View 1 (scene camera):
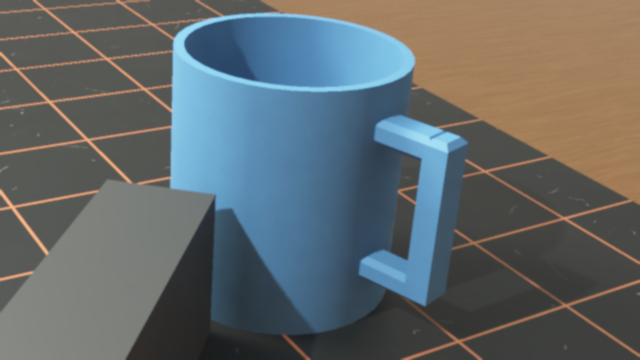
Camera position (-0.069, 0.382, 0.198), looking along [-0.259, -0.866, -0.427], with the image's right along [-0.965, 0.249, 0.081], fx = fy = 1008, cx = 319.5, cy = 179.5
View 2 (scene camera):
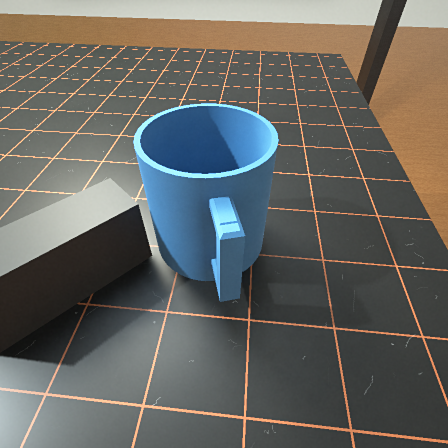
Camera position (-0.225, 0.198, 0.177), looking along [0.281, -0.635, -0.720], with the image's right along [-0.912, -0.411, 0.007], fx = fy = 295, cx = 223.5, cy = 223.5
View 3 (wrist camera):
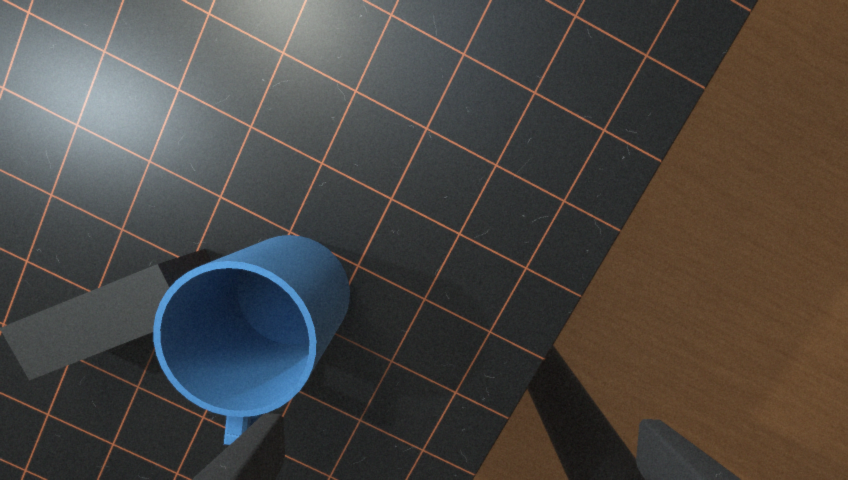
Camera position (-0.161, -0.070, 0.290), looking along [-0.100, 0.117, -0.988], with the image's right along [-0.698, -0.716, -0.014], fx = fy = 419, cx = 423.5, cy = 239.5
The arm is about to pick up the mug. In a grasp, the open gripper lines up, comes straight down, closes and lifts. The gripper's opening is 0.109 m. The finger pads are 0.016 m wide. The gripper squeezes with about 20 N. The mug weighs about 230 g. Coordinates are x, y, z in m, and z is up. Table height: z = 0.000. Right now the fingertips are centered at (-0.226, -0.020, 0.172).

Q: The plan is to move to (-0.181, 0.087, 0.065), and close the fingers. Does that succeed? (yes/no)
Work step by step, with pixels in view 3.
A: Open fingertips: (166, 390) and (353, 392)
Their height above the table: 0.065 m
Way in: clear.
The fingers overlap it by 0.024 m from their tips.
Width at the pads: 0.047 m
Once gripped, the pads press on it head-on.
Weight: about 230 g
Center of mass: (271, 317), 0.032 m horizontally from the middle of where it's gripped
The pads can hold that.
Answer: yes

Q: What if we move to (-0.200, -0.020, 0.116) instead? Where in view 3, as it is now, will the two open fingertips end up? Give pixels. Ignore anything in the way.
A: (285, 318) and (535, 321)

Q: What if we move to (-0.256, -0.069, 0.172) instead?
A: (465, 399) and (828, 404)
